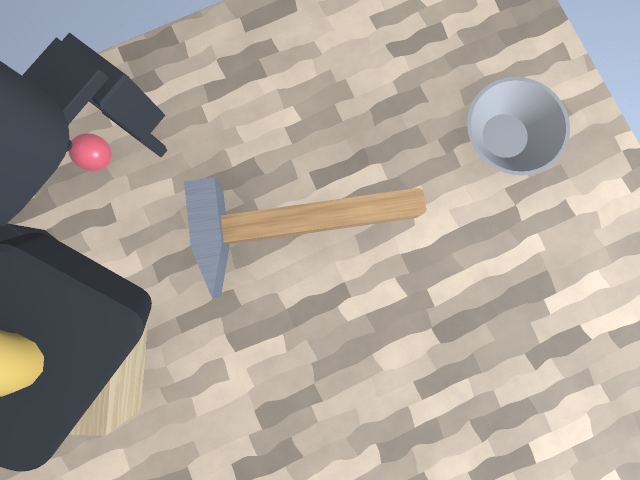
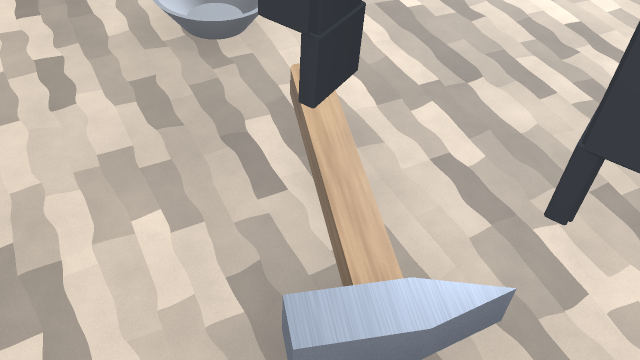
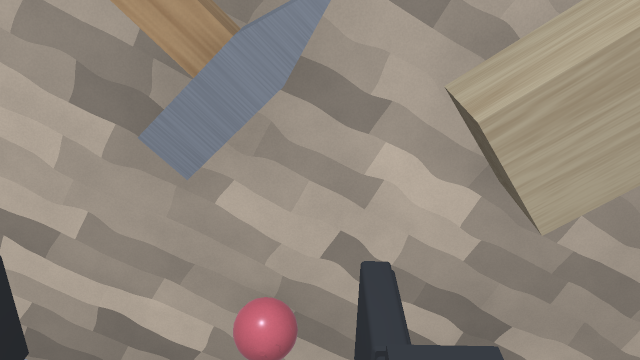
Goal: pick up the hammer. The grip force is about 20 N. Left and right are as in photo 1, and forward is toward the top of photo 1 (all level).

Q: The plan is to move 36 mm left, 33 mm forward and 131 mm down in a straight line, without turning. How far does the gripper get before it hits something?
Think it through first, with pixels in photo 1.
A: Path of the gripper's tip: (103, 193) to (153, 191)
Height above the table: 139 mm to 8 mm
Nothing is in the way.
Answer: All the way
